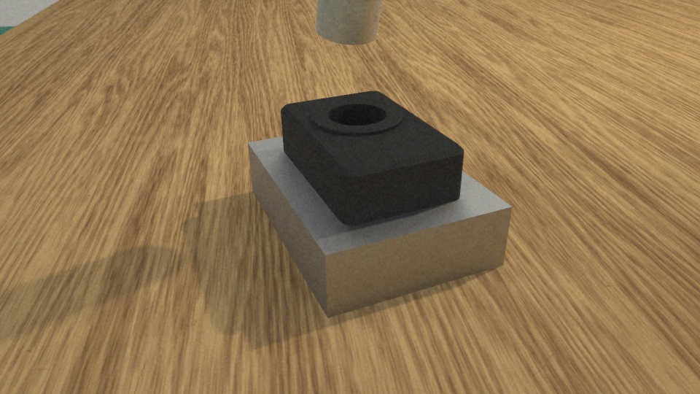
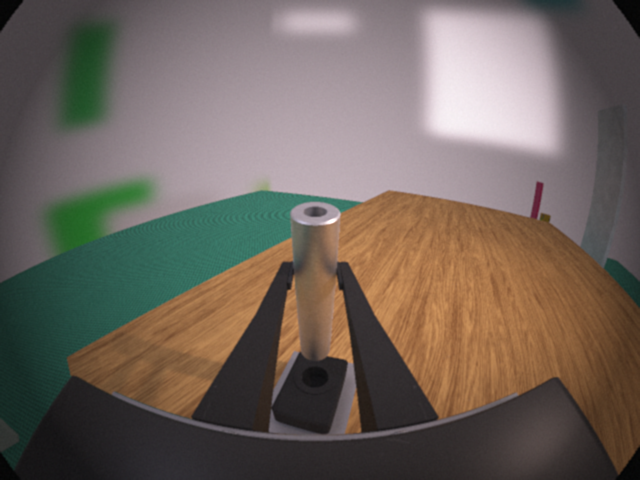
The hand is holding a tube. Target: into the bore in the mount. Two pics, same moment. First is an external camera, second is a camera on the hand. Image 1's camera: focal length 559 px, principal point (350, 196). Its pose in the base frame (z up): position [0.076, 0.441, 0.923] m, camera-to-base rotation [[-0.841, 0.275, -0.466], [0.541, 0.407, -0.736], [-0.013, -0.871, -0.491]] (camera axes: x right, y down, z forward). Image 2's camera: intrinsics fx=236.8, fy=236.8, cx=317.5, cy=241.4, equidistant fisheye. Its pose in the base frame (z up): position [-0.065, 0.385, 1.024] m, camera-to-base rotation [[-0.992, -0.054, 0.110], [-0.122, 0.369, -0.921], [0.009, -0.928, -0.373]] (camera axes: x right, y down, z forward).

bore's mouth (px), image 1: (357, 114)
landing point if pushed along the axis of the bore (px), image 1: (347, 109)
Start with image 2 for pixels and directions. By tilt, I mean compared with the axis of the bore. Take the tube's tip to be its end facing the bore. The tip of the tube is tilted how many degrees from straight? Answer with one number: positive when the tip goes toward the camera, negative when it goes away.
-12°
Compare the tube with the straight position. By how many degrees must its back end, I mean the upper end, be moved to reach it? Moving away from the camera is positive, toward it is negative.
+12°
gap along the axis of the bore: 3.35 cm
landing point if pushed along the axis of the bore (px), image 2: (315, 371)
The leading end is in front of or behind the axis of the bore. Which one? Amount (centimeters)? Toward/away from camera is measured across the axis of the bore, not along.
0.69 cm behind
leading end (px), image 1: (346, 31)
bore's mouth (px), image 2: (314, 376)
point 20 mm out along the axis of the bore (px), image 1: (356, 68)
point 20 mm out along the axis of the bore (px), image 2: (314, 363)
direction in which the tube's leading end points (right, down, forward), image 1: [-0.12, 0.78, 0.62]
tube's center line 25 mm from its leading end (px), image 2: (315, 332)
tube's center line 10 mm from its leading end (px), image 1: (348, 7)
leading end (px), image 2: (315, 348)
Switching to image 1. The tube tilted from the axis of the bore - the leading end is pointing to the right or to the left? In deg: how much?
7 deg left
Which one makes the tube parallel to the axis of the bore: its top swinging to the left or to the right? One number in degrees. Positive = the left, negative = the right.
7
